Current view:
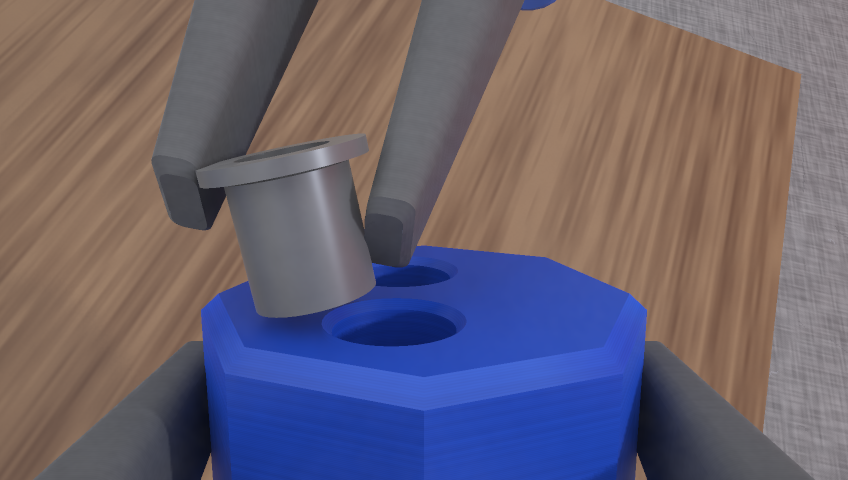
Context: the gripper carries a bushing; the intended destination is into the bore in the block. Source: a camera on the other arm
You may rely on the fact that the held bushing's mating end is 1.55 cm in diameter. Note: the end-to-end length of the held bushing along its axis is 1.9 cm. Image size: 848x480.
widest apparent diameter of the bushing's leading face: 123 px
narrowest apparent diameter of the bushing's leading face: 31 px
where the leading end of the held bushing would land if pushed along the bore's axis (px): x=317, y=318
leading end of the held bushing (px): x=316, y=295
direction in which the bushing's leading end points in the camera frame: [0.20, 0.96, 0.21]
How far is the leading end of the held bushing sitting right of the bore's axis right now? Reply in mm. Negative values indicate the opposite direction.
-9.8
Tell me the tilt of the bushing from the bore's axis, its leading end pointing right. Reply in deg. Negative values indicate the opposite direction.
+11.2
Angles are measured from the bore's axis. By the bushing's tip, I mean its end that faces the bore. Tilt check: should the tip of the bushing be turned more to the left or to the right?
left
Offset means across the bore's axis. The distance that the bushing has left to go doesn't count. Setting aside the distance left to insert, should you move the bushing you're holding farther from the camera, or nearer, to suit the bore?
Nearer
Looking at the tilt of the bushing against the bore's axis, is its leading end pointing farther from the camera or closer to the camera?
closer
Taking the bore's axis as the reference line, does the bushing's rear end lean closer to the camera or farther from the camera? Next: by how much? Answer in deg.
1.7 degrees farther
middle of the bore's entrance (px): x=394, y=320
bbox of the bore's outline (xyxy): [331, 301, 456, 342]
